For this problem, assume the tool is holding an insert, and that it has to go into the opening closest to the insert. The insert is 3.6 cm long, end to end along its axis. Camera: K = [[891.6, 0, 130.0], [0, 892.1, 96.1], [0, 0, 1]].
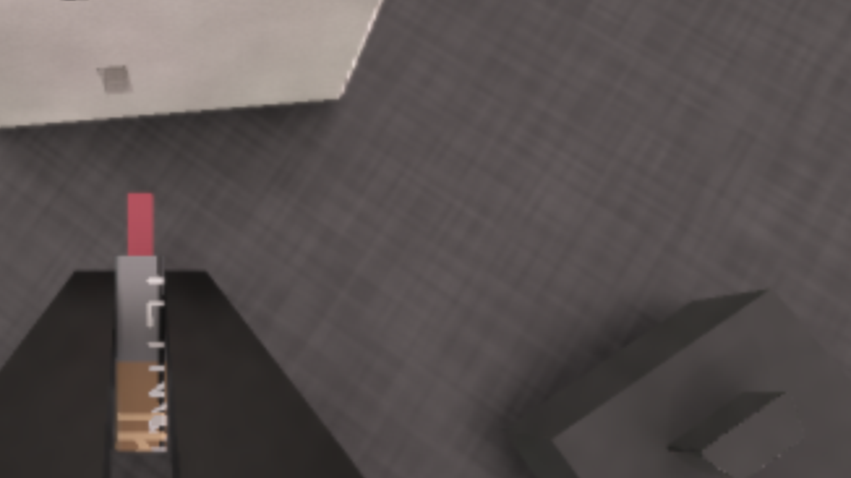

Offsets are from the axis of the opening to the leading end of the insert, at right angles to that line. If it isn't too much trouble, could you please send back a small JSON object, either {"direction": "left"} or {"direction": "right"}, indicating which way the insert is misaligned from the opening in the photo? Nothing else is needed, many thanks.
{"direction": "right"}

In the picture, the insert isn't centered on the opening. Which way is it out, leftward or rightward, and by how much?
Rightward, 2.8 mm

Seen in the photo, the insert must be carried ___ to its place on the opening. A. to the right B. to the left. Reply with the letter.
B

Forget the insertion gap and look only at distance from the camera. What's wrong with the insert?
Too close to the camera.

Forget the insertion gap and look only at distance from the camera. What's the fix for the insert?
Move it away from the camera.

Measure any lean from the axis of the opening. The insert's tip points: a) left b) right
b
